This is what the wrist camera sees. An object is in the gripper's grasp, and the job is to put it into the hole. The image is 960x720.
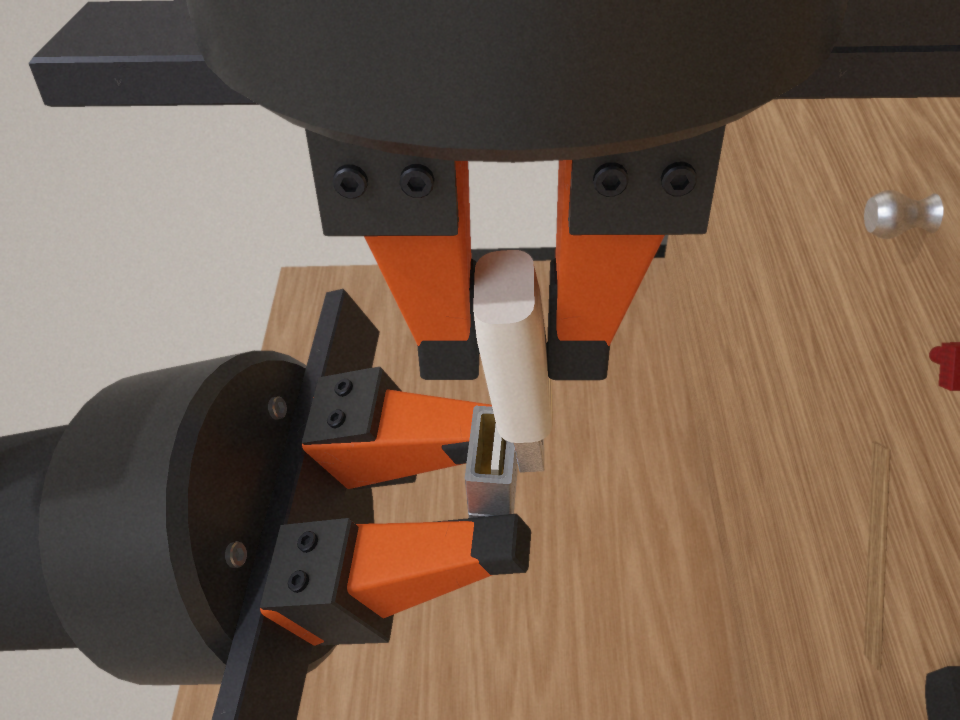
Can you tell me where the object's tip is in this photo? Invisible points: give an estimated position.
(531, 443)

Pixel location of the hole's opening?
(491, 443)

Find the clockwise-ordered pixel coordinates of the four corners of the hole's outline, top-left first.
(481, 413), (509, 415), (503, 475), (474, 473)

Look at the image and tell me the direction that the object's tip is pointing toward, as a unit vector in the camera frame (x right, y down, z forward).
[0.14, 0.60, 0.79]

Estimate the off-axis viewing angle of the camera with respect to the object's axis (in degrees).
32.0

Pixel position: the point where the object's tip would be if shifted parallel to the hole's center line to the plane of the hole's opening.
(531, 447)

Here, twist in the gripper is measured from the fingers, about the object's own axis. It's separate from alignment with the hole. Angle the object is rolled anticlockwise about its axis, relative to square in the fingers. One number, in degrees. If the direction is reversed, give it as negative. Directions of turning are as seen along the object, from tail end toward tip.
-0.1

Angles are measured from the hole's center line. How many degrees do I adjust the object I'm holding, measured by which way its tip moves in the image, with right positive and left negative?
-6.2°

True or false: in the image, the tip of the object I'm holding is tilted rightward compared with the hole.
True

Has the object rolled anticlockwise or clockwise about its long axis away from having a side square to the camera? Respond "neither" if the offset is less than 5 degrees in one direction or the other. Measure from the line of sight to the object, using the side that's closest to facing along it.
clockwise

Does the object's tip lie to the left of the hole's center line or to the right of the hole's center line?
right

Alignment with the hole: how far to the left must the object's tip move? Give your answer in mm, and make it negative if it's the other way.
7.2

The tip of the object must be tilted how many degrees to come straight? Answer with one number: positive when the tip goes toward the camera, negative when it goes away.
-1.6°

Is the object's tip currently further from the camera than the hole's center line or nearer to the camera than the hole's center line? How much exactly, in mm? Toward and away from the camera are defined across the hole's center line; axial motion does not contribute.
0.7 mm nearer

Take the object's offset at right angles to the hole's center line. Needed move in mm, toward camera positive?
-0.7 mm

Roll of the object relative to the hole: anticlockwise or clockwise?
anticlockwise
